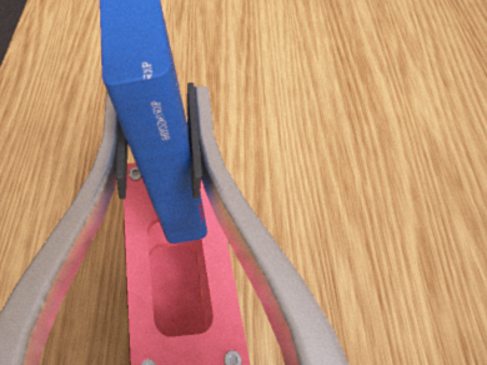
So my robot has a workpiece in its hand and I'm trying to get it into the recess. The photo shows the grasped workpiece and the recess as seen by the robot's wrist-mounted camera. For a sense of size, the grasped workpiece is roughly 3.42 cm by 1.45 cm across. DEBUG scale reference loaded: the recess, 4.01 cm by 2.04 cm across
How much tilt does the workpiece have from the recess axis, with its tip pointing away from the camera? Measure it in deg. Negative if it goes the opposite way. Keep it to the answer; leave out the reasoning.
+1

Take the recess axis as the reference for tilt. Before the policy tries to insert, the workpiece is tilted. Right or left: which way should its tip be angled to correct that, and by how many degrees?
Left, 9 degrees

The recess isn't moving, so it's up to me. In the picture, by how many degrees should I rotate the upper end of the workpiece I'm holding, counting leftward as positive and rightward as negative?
-9°

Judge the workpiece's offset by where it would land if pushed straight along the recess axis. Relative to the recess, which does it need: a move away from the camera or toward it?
toward

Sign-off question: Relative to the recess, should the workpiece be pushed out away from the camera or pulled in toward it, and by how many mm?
In toward the camera, 19.2 mm

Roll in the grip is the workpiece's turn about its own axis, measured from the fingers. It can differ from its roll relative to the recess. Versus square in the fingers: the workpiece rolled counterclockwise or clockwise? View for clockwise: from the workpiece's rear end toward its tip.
Counterclockwise

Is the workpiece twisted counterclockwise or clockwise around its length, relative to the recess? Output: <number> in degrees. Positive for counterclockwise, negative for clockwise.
+1
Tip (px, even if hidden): (180, 193)
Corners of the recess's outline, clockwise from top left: (146, 218), (198, 213), (216, 332), (155, 338)
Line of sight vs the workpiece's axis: 26 deg
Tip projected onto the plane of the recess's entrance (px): (178, 218)
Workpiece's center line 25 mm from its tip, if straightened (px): (182, 158)
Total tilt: 9 deg
